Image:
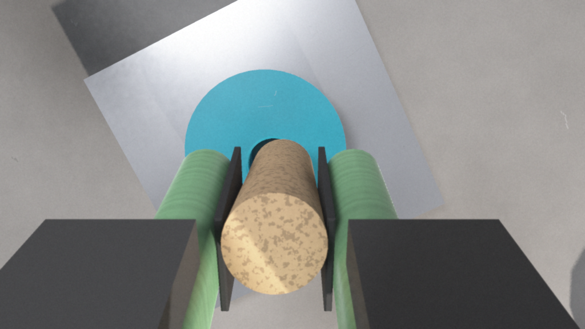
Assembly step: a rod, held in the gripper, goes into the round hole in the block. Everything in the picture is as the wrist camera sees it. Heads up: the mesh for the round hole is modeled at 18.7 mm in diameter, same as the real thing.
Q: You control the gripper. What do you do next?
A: Move the rod 4.0 mm left and 3.4 mm down in the image. Then guide it straight in.
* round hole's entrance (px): (273, 164)
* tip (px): (282, 168)
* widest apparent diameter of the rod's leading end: 59 px
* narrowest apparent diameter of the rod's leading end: 58 px
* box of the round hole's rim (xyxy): [247, 138, 299, 189]
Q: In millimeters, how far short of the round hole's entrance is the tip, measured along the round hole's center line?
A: Unclear from nearly end-on: about 16 to 35 mm. A side view would settle it.
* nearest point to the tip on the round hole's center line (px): (270, 179)
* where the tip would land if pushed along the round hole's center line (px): (284, 154)
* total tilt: 0 degrees
